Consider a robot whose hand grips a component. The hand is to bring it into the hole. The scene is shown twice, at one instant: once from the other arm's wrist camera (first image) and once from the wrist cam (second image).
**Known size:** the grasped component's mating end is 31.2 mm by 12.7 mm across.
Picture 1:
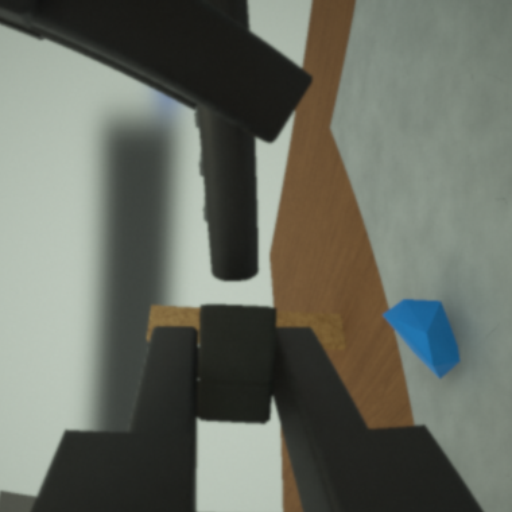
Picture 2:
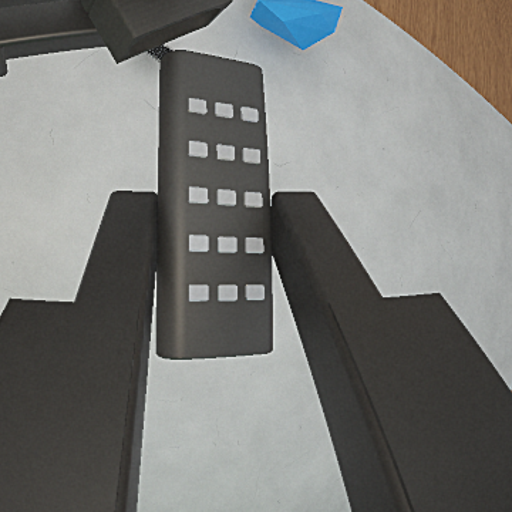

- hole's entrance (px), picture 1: (238, 305)
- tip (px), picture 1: (234, 253)
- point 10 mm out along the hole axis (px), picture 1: (239, 269)
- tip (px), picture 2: (212, 65)
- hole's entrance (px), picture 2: (175, 30)
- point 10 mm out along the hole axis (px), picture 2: (192, 58)
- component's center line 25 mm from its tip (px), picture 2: (214, 145)
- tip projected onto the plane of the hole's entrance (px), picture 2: (187, 24)
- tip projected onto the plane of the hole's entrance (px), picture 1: (232, 305)
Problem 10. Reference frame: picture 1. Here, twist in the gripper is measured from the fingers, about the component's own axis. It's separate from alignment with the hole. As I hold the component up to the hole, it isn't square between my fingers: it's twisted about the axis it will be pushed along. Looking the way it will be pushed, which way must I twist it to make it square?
Counterclockwise
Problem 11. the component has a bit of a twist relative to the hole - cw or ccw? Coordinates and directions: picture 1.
ccw
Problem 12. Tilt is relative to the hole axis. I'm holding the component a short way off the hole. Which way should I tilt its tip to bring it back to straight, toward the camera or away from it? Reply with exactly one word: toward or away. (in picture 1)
toward
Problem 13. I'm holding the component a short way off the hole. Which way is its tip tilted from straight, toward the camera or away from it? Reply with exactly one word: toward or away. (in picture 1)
away
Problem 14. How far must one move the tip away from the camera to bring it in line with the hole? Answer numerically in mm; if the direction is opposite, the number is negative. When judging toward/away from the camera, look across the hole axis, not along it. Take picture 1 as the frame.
-3.5
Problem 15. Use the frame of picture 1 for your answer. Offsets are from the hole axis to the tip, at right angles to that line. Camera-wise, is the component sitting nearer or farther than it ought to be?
farther
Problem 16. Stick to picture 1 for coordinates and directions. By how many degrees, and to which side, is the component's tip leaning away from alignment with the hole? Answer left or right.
4 degrees, right
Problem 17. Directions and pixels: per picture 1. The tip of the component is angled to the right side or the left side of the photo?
It is angled to the right side.
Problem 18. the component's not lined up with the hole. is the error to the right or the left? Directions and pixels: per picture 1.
to the left
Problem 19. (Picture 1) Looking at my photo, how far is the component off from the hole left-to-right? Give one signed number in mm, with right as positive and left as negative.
-1.8 mm
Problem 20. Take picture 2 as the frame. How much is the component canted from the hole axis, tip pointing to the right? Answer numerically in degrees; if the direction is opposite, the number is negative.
25
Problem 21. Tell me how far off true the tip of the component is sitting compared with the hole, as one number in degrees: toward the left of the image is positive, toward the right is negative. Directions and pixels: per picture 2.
-25°
